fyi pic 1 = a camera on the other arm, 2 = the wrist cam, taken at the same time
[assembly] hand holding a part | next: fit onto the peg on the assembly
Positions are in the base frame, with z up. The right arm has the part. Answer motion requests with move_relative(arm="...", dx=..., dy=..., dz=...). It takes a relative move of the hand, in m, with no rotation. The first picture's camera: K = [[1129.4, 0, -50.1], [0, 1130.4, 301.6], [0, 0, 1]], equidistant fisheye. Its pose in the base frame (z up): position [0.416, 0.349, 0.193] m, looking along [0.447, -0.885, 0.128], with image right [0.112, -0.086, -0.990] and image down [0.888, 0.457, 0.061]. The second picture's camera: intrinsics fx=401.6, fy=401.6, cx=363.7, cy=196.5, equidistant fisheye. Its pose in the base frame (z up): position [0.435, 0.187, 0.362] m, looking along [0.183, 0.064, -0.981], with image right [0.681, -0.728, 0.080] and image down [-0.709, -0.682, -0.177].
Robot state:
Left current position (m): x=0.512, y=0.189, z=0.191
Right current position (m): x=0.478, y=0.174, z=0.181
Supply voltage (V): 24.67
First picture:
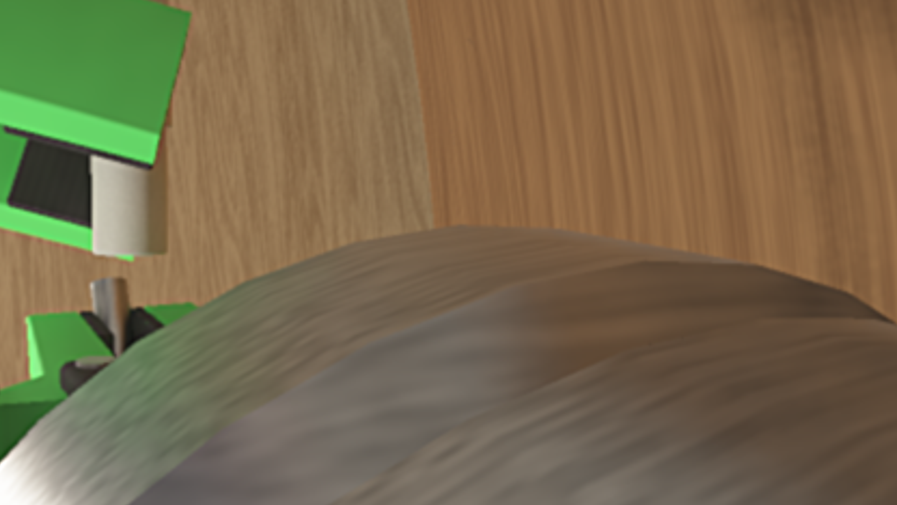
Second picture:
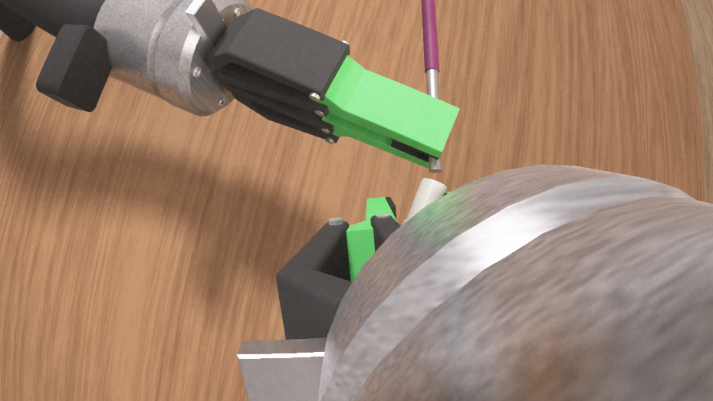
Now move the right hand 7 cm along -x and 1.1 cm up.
move_relative(arm="right", dx=-0.070, dy=0.000, dz=0.011)
